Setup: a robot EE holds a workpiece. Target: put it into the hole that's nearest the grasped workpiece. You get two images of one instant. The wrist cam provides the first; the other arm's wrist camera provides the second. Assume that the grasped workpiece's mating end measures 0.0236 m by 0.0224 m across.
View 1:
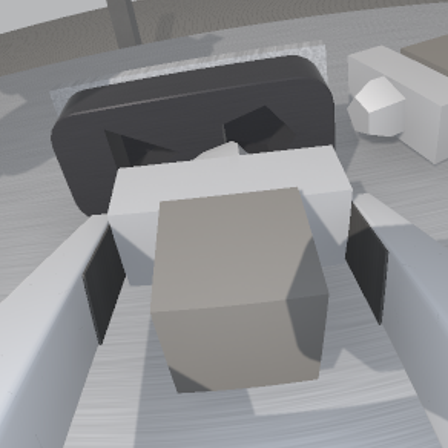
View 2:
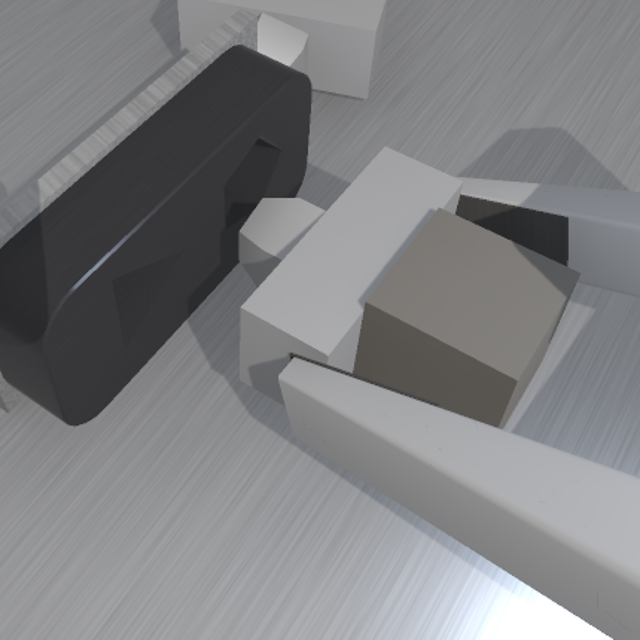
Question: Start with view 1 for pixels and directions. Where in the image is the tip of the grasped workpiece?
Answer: [225, 163]
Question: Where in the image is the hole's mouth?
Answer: [257, 140]
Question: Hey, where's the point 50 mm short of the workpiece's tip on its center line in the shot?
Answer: [238, 285]
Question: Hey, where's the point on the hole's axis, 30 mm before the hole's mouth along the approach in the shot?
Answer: [267, 199]
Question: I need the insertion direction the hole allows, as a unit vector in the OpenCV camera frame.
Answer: [0.00, -0.55, 0.84]
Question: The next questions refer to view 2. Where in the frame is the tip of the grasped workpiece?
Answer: [255, 228]
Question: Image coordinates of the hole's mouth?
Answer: [251, 181]
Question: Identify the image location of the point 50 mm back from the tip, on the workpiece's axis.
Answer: [451, 329]
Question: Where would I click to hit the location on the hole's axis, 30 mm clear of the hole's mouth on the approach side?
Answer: [359, 238]
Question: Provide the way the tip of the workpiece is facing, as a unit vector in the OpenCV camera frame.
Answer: [-0.83, -0.44, 0.34]
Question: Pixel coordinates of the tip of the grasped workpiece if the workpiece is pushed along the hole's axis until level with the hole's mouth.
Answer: [224, 211]
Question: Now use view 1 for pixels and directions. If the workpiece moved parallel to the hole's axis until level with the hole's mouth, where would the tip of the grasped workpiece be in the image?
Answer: [224, 147]
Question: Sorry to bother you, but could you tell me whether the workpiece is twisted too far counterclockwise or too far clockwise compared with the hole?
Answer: Clockwise
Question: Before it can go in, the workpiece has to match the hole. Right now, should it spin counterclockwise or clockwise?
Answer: counterclockwise
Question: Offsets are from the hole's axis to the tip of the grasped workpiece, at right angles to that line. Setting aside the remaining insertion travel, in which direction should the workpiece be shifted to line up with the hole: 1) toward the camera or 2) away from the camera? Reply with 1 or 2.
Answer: 1
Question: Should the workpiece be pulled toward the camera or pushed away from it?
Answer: pulled
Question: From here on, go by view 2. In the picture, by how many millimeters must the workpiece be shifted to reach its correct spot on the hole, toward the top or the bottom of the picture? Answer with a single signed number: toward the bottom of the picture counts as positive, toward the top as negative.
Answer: -9 mm
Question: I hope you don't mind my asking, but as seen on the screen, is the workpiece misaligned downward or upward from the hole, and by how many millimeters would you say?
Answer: Downward, 9 mm
